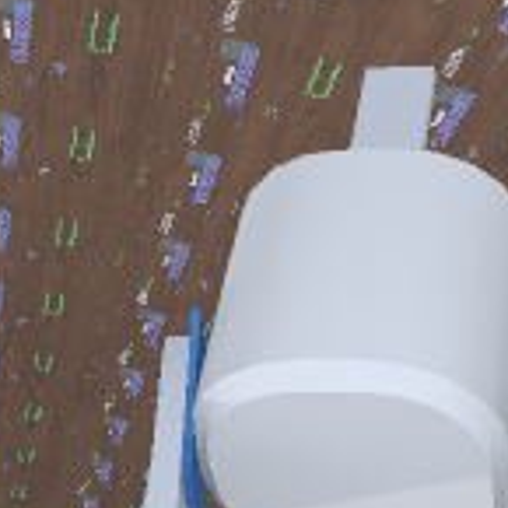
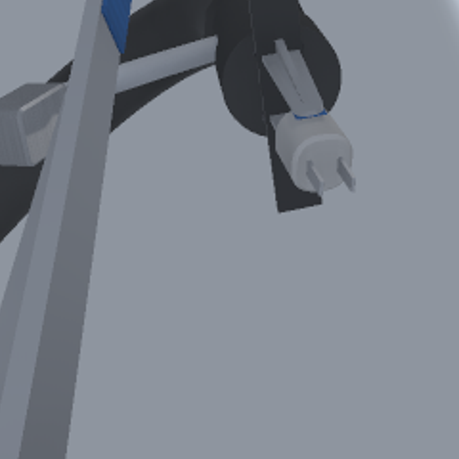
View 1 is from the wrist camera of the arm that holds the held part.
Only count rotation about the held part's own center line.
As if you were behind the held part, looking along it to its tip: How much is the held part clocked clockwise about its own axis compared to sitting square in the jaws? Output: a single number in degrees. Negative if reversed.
-8.5
